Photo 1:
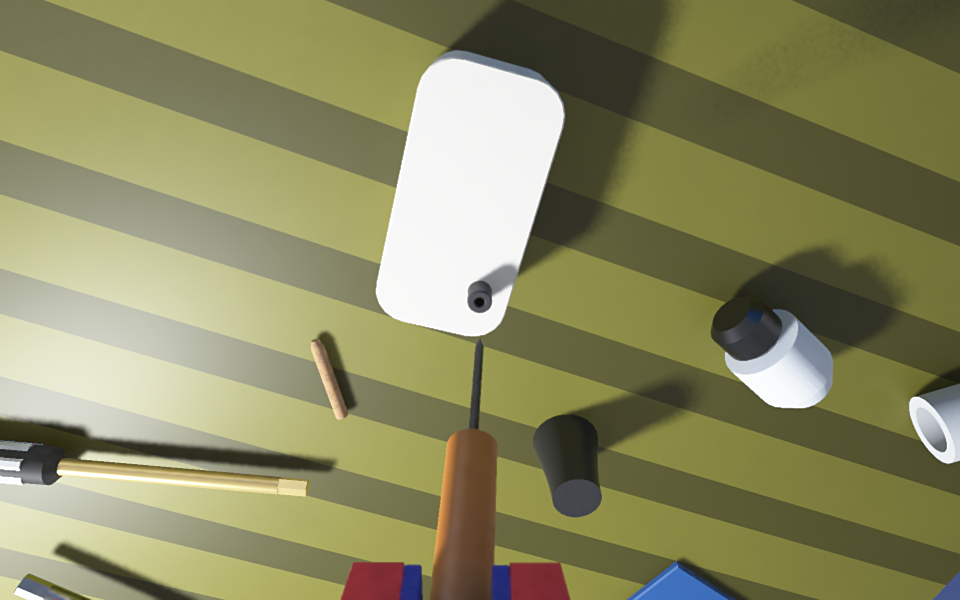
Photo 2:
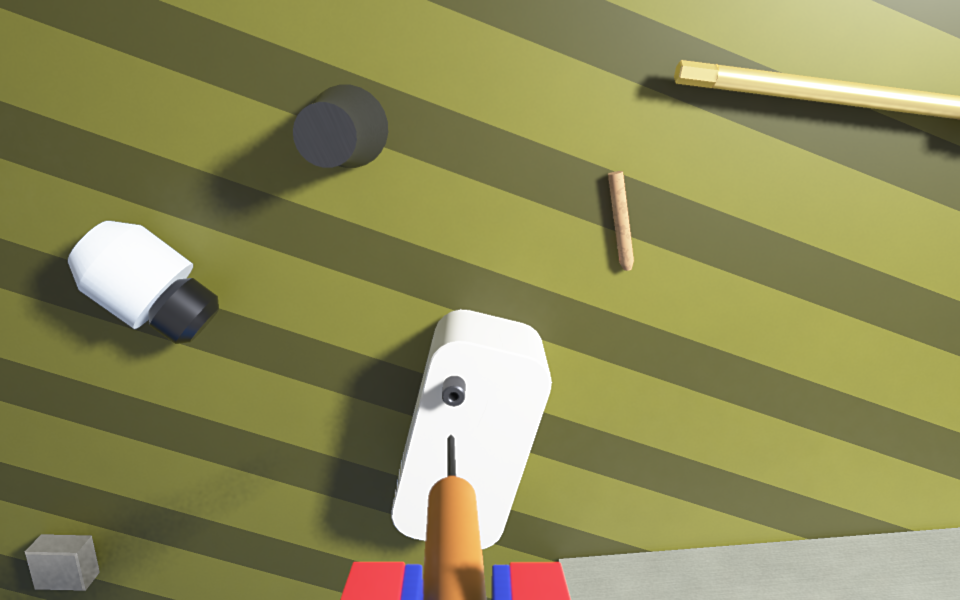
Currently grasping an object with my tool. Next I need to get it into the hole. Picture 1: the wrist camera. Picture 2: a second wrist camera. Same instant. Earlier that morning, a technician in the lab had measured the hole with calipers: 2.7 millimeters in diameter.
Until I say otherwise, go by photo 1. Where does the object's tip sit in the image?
(480, 339)

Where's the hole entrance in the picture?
(479, 302)

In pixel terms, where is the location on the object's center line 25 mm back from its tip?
(474, 418)

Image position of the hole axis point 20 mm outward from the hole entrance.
(480, 340)

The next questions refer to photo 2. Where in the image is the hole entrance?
(453, 397)

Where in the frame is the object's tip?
(450, 434)

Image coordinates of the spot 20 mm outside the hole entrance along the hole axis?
(450, 436)

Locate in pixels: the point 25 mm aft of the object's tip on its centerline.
(451, 481)

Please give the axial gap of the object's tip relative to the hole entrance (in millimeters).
19

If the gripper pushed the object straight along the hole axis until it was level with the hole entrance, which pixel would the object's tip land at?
(453, 396)

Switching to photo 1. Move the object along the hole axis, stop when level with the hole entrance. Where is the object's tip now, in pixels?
(479, 303)

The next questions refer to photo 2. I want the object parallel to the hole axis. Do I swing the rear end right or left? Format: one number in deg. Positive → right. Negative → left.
-2

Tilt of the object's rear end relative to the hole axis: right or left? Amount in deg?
2 degrees right

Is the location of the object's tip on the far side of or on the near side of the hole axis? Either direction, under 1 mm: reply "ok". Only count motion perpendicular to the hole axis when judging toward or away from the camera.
ok

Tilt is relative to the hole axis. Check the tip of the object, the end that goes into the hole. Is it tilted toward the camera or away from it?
Away from it

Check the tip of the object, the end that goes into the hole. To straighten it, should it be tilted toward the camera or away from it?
Toward the camera
